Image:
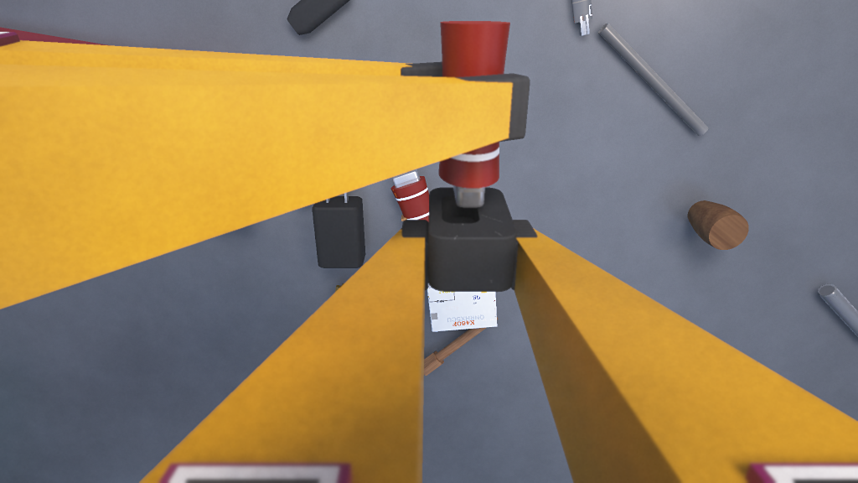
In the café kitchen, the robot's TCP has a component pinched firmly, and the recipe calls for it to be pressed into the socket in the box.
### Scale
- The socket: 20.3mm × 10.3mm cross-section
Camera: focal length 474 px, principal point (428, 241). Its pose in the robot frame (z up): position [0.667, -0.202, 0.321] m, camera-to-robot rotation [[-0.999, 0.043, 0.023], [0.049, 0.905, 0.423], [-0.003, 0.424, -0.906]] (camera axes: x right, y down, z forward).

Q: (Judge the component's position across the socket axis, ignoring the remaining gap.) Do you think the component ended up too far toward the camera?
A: No
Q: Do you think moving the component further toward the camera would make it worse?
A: No
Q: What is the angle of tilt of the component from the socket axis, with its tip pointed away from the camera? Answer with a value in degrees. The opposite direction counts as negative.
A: 0
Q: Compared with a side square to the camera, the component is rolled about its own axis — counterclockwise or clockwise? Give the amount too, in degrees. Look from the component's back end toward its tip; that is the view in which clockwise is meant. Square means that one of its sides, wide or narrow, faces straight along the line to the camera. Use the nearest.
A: Counterclockwise, 6 degrees
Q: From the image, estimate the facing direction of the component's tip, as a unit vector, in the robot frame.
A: [0.05, 1.00, -0.02]
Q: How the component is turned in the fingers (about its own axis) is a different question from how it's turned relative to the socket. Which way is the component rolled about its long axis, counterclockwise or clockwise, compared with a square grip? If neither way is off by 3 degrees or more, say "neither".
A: Clockwise
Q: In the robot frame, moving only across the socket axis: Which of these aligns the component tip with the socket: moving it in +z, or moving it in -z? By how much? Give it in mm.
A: +z, 4.4 mm
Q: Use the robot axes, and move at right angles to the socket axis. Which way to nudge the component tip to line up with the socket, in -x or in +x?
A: +x
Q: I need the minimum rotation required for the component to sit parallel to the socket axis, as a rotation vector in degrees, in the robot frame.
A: [0, 0, 0]
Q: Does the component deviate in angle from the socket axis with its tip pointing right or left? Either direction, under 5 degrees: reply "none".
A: none
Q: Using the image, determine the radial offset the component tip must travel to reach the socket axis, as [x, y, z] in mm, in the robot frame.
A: [2.5, 0.0, 4.4]
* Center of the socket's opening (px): (459, 208)
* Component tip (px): (467, 196)
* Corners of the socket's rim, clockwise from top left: (441, 195), (474, 195), (480, 223), (442, 223)
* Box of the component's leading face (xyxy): [453, 186, 483, 207]
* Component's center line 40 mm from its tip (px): (473, 49)
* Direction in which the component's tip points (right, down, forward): [0.00, 0.90, 0.45]
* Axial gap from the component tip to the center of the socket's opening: 2.1 mm
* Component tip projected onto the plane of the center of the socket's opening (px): (467, 203)
